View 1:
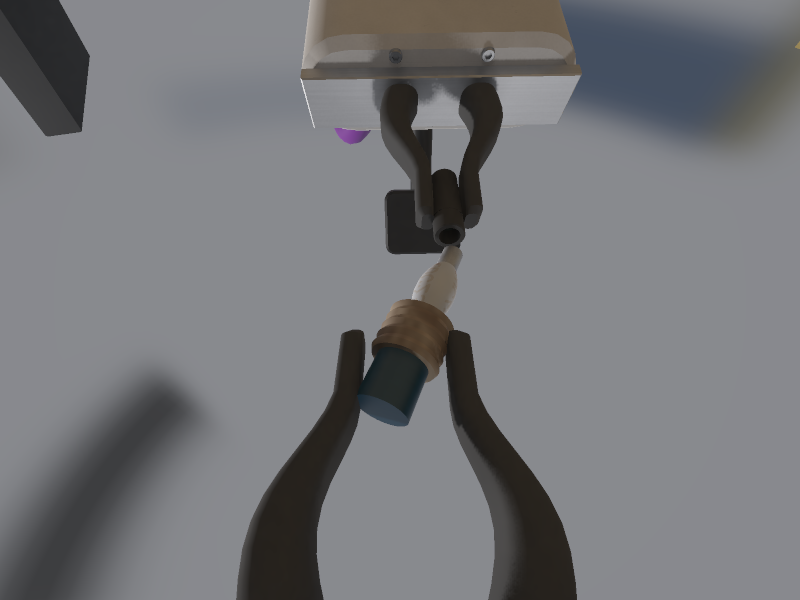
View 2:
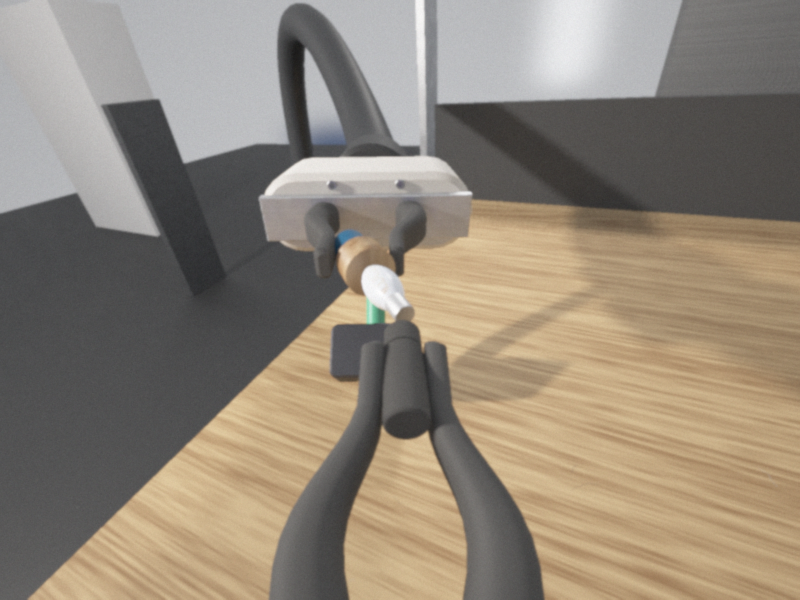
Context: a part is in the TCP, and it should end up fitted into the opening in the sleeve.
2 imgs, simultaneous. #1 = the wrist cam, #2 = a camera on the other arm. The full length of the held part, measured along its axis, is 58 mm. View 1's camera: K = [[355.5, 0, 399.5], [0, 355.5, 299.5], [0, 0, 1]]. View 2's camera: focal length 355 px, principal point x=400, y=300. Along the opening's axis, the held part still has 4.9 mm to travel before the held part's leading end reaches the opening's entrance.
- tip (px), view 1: x=453, y=253
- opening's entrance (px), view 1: x=449, y=236
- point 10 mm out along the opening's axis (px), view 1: x=452, y=257
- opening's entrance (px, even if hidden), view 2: x=402, y=333
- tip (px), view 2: x=405, y=315
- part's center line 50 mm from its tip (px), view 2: x=354, y=252
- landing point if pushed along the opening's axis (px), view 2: x=406, y=325
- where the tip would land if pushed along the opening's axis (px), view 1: x=451, y=242
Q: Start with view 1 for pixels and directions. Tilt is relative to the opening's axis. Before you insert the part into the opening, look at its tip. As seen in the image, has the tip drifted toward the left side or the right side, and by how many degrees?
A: The right side, 21 degrees
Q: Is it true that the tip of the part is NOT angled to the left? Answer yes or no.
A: yes
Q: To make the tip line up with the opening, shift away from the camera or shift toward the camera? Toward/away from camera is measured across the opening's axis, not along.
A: toward
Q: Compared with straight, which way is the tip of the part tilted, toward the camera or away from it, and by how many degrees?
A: Away from the camera, 5°
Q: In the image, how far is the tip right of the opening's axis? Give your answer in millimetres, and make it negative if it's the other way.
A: 0.5
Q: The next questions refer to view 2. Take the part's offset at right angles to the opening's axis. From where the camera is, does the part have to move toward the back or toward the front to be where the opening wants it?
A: back
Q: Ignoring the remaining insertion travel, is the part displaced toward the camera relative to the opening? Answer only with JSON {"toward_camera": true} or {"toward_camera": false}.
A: {"toward_camera": true}
